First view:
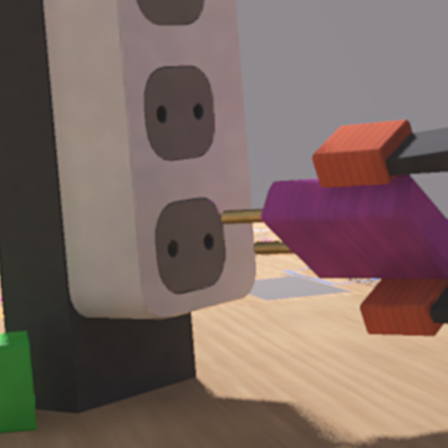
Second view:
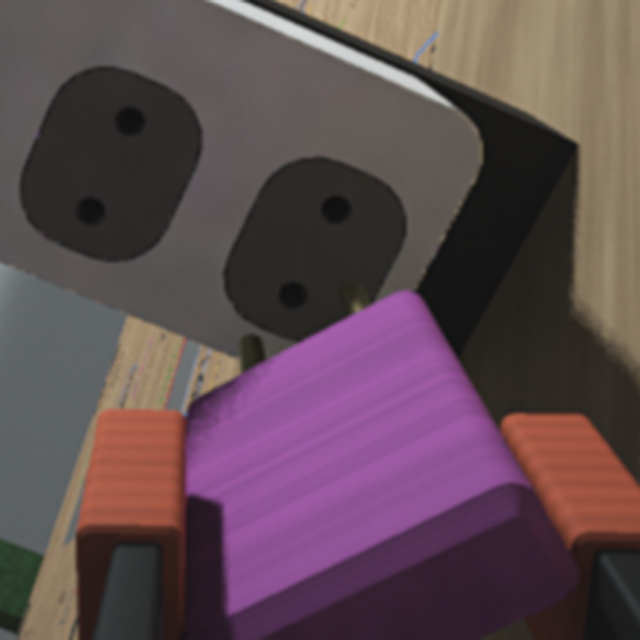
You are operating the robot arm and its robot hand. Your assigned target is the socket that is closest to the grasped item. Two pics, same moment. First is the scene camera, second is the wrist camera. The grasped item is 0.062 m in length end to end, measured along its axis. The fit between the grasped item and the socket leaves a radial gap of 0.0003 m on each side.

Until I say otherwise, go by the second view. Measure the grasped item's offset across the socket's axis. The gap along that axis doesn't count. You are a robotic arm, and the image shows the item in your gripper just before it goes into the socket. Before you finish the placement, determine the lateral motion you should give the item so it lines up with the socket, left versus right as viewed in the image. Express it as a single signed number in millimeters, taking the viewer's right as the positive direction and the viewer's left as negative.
+6 mm
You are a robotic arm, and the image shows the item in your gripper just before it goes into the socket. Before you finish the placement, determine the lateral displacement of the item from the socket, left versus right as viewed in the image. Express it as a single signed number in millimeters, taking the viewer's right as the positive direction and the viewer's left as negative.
-6 mm
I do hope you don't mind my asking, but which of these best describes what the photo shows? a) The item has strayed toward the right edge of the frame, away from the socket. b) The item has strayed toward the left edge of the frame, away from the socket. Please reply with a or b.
b
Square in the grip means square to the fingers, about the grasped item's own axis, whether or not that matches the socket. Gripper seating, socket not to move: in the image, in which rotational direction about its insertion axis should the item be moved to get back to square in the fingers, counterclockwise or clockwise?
Clockwise
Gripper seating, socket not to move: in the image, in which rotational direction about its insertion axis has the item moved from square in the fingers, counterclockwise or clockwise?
Counterclockwise
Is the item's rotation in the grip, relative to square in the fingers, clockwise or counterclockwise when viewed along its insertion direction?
Counterclockwise
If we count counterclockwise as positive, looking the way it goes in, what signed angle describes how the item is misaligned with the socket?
-36°
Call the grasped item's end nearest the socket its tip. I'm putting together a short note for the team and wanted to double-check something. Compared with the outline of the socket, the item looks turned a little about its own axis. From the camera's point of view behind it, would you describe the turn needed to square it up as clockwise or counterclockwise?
Counterclockwise
